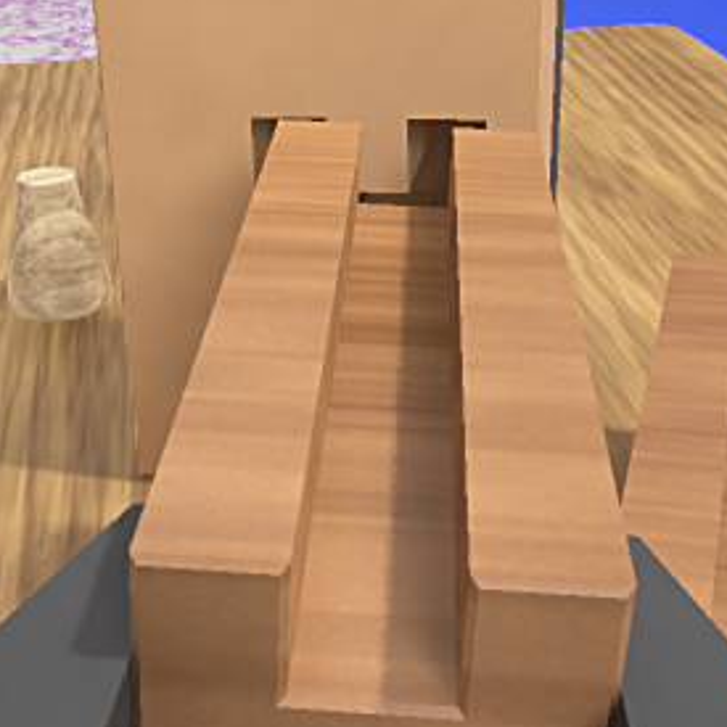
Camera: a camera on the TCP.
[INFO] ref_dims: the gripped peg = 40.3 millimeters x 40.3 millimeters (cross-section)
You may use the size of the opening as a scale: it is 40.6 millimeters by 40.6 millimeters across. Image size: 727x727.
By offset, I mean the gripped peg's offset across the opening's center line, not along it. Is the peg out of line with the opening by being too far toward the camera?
Yes

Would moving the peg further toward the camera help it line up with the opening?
No

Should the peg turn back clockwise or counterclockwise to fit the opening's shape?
counterclockwise

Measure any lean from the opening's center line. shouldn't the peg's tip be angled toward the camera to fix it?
yes

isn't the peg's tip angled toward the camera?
no

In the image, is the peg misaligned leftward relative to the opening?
No

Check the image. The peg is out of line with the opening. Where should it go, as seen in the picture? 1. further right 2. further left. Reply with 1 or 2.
2

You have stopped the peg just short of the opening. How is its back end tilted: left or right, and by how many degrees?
Right, 6°

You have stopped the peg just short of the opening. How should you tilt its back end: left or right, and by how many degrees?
Left, 6°
